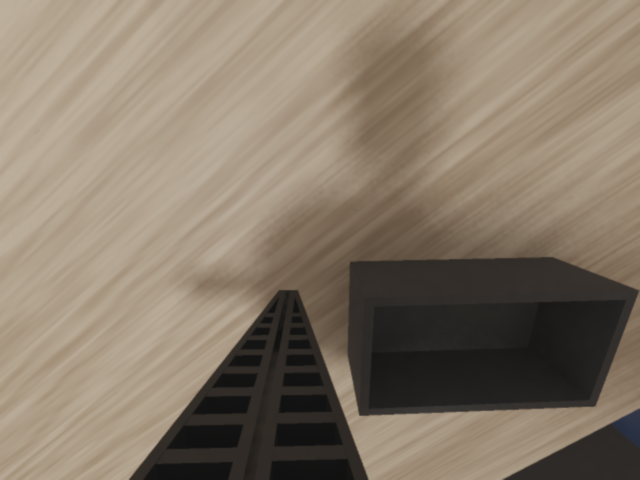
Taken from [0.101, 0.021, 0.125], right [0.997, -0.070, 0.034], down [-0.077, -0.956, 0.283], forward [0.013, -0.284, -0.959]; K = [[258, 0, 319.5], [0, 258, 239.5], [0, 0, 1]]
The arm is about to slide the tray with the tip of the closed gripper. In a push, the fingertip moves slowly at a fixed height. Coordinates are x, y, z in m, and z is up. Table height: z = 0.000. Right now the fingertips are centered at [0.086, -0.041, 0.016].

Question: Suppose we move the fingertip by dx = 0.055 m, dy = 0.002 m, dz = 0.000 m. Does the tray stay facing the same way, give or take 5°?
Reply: No

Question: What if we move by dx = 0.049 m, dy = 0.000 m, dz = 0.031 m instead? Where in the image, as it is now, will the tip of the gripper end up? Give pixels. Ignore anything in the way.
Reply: [419, 336]
